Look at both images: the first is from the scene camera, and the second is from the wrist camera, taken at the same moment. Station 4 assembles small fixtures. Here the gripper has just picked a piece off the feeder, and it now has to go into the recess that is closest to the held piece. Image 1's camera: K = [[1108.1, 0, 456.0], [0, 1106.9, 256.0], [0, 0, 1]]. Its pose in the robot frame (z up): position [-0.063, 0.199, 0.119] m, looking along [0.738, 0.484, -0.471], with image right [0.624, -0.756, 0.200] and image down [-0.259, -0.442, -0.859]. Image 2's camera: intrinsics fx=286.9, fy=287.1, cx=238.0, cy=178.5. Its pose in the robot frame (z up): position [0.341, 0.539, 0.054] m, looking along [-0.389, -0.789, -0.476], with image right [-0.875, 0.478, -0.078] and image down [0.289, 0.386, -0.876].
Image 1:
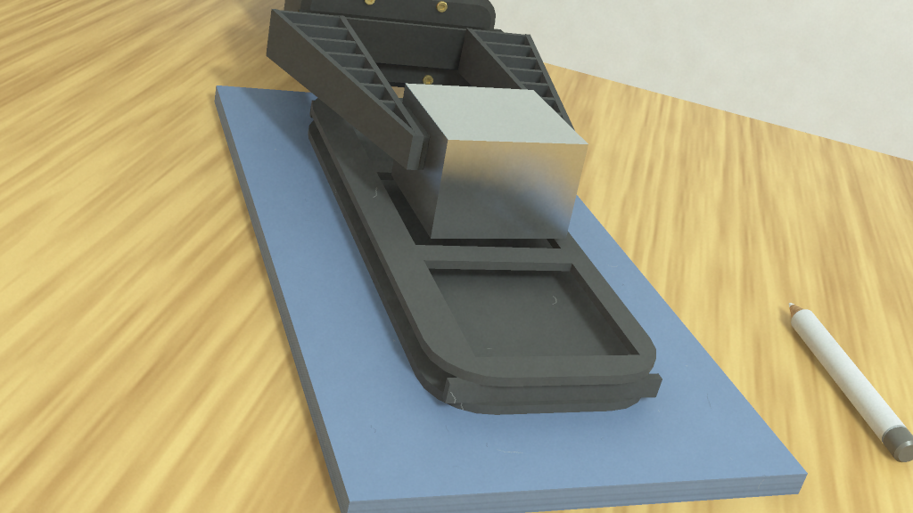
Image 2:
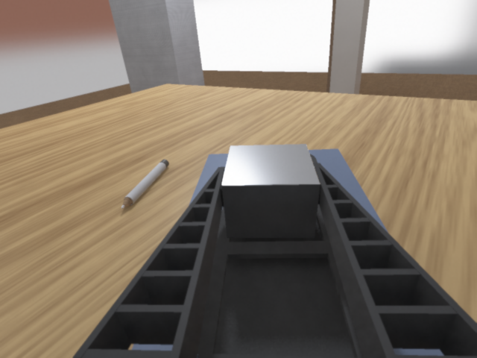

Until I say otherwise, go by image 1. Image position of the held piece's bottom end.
(475, 206)
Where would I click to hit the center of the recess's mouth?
(466, 209)
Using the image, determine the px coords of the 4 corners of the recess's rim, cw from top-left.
(376, 171), (509, 178), (561, 248), (415, 244)
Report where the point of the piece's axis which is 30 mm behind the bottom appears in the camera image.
(490, 132)
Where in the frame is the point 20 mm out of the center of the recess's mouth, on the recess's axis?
(477, 161)
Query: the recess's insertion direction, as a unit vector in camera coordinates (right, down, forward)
[-0.20, 0.86, 0.47]
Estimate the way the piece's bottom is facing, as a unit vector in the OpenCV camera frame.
[-0.17, 0.87, 0.46]
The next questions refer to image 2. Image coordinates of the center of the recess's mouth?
(274, 213)
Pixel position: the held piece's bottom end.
(268, 211)
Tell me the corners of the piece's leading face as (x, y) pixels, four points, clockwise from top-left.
(233, 191), (302, 190), (314, 238), (226, 237)
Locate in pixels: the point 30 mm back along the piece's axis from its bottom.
(268, 172)
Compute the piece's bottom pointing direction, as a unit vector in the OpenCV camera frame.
[0.05, 0.86, 0.50]
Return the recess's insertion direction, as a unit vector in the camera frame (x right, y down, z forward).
[0.08, 0.88, 0.48]
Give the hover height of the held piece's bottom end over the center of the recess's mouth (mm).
2 mm
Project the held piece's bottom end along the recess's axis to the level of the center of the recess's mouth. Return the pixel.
(268, 213)
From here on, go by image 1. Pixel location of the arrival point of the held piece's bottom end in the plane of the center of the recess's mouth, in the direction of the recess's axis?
(475, 209)
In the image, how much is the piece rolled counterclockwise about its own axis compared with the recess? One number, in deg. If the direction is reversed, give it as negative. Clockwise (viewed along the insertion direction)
0
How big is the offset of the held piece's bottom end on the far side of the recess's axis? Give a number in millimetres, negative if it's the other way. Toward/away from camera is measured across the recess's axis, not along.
1
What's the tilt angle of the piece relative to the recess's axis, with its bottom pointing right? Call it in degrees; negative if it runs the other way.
2
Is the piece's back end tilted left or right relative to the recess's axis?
Left
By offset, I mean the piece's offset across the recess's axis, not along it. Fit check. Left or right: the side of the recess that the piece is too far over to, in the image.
Right
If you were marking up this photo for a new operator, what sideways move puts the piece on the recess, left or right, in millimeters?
Left, 3 mm
